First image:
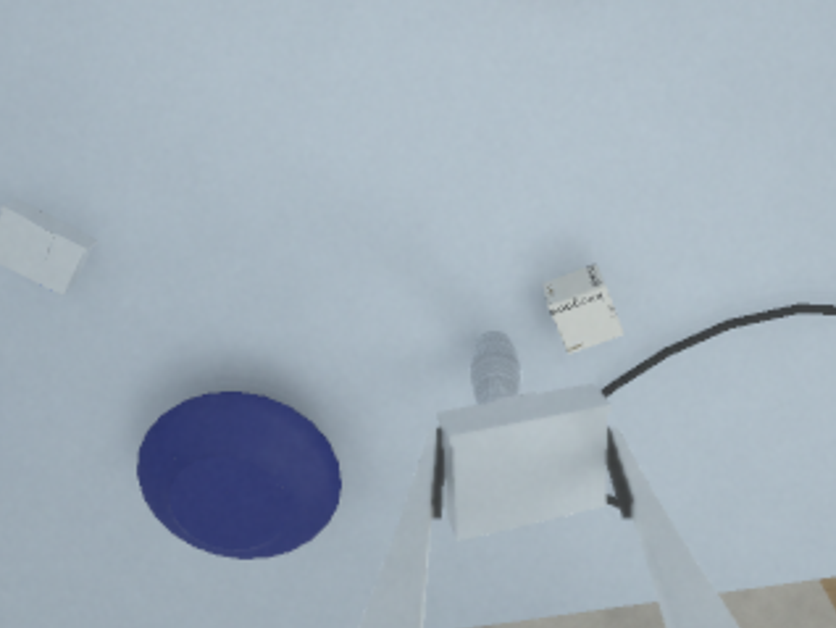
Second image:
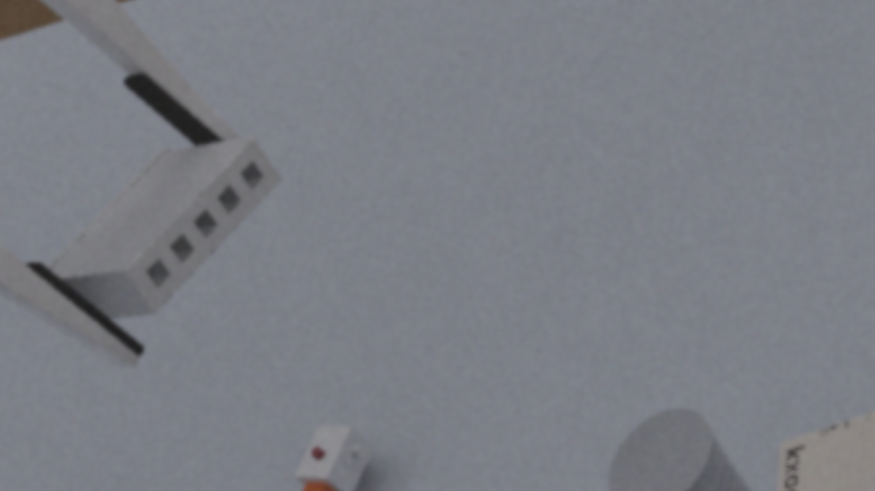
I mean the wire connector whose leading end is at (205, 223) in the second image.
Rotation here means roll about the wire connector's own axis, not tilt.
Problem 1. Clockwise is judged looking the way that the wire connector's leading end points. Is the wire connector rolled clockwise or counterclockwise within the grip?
Counterclockwise
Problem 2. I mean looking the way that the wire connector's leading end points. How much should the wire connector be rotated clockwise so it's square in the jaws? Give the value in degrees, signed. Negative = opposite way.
16
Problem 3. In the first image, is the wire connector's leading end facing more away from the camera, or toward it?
Away
